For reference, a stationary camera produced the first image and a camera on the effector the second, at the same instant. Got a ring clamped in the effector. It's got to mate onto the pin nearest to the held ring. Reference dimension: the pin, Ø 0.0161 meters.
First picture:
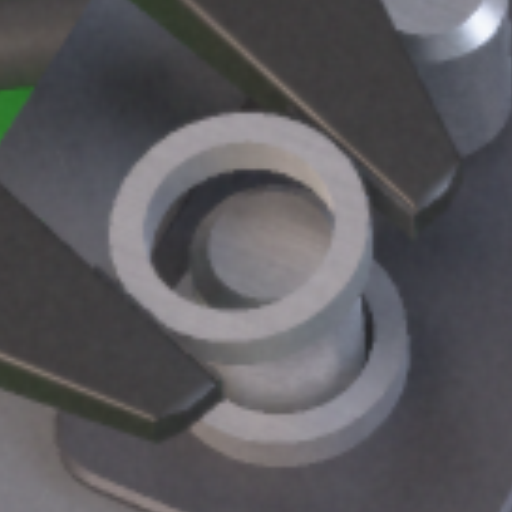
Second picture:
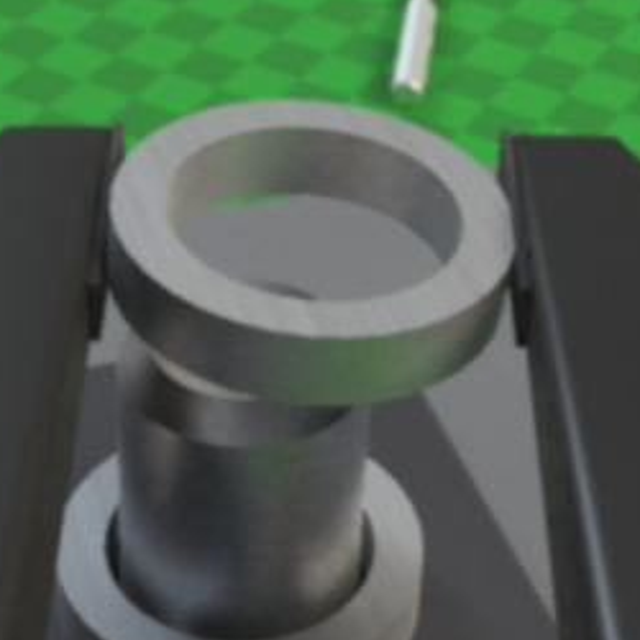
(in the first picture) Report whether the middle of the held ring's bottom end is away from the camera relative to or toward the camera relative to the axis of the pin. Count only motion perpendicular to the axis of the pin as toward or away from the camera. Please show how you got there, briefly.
The first picture: lower end at (245, 251), pin at (270, 245)
The second picture: lower end at (306, 278), pin at (245, 336)
Let g be the gap along the axis, d the offset away from the first picture's camera, and s the offset to the right in the first picture
s ≈ -2.5 mm
In the first picture it looks -0.3 mm out along the axis: 0.51 g + 0.86 d = -0.3
In the second picture it looks 3.7 mm out along the axis: 0.78 g - 0.49 d + 0.38 s = 3.7
Solving: g = 4.2 mm, d = -2.8 mm
So: Toward
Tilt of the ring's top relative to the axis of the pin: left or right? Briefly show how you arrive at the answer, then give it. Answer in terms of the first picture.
Lower end at (245, 251)
10 mm back along its center line: (232, 201)
If it were straight, that would be at (237, 197)
The difference has a component of 5.4 px left
At about 10.73 px/mm, that's 5.4 / 10.73 = 0.5 mm
Its top leans asin(0.5 / 10) = 3° that way, so its lower end points right
So: Left
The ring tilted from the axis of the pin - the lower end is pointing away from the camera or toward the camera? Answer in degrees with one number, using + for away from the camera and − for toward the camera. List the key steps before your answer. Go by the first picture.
Lower end at (245, 251)
10 mm back along its center line: (232, 201)
If it were straight, that would be at (237, 197)
The difference has a component of 3.2 px toward the camera
At about 9.1 px/mm, that's 3.2 / 9.1 = 0.4 mm
Its top leans asin(0.4 / 10) = 2° that way, so its lower end points away from the camera
So: 2
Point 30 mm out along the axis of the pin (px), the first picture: (247, 78)
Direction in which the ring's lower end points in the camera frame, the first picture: [0.03, 0.50, 0.86]
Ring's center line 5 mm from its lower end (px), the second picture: (314, 212)
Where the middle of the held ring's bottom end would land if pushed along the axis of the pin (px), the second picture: (303, 331)
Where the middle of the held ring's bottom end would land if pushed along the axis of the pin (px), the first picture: (248, 273)
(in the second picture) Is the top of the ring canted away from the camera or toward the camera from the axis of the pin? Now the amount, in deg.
0°
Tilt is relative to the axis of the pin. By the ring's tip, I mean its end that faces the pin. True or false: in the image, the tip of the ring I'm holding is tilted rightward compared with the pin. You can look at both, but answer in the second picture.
False
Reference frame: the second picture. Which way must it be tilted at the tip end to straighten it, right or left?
right
